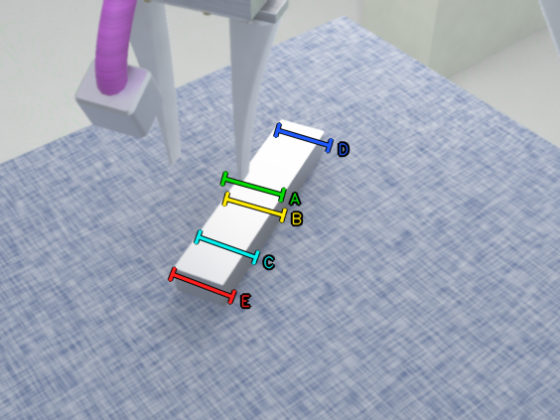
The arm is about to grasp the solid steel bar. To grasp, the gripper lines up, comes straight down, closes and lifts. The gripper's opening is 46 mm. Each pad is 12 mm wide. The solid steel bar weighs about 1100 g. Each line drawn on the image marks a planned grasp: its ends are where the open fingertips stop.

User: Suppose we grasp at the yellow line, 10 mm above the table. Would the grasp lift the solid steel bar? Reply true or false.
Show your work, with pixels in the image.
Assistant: Open fingertips: (226, 198) and (283, 215)
Way in: clear.
The fingers overlap it by 12 mm from their tips.
Width at the pads: 36 mm
Once gripped, the pads press on it head-on.
Weight: about 1100 g
Center of mass: (255, 205), 2 mm horizontally from the middle of where it's gripped
The pads can hold that.
Answer: true
